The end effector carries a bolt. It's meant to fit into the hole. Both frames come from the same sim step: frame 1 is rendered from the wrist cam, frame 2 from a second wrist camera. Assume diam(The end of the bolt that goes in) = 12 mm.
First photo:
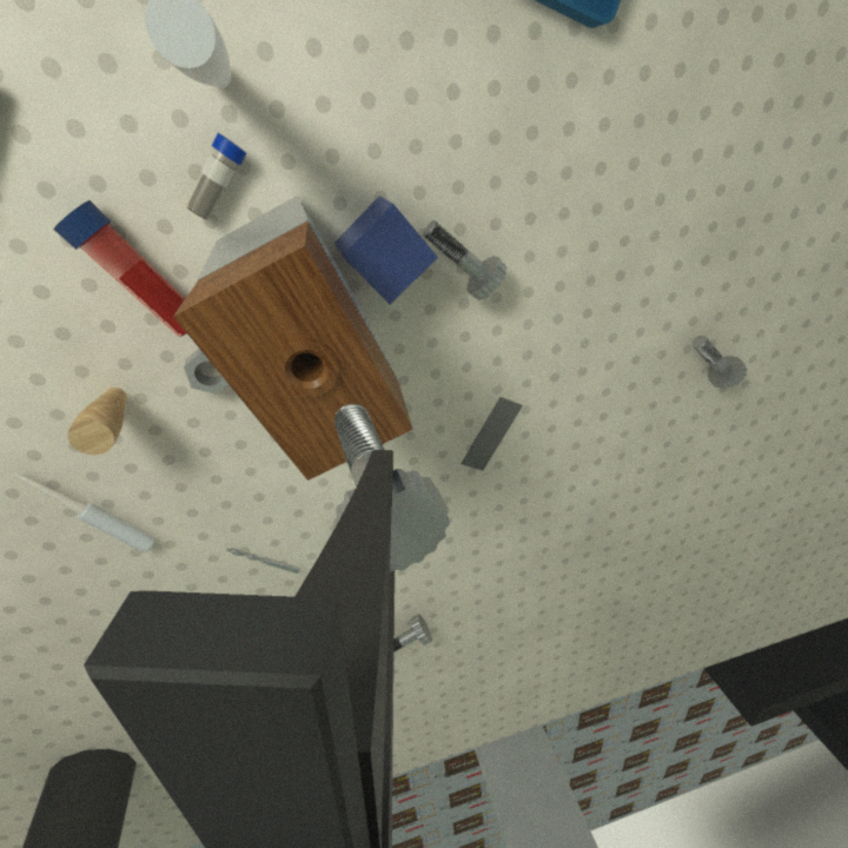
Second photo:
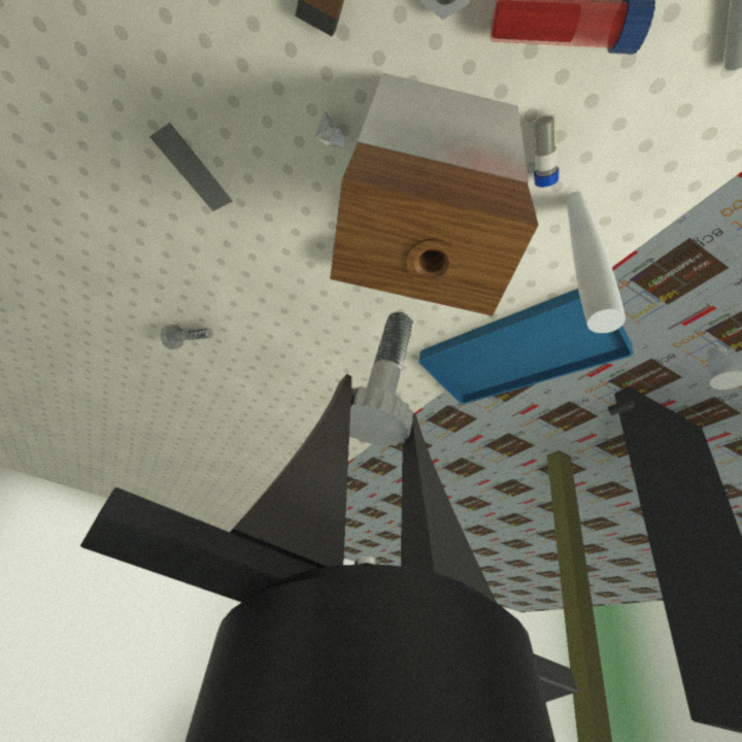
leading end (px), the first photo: (351, 418)
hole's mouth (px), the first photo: (307, 369)
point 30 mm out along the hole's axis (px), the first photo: (305, 409)
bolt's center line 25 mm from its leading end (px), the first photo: (368, 462)
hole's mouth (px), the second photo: (431, 263)
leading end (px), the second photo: (400, 320)
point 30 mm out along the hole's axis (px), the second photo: (428, 302)
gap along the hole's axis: 0.032 m
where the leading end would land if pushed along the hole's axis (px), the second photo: (406, 279)
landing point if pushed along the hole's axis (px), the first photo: (346, 375)
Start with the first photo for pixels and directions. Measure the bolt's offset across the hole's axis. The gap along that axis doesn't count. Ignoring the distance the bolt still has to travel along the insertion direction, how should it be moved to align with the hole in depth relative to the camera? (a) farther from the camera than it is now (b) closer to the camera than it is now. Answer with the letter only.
b
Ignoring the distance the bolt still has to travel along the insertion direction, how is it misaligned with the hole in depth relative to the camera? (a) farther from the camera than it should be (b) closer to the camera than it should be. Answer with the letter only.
a
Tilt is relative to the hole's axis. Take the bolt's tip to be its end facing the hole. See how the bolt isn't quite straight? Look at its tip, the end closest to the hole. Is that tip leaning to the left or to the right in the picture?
Left
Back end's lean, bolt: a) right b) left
a
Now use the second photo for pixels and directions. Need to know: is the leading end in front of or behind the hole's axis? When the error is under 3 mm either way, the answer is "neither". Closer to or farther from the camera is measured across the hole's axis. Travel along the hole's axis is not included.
behind
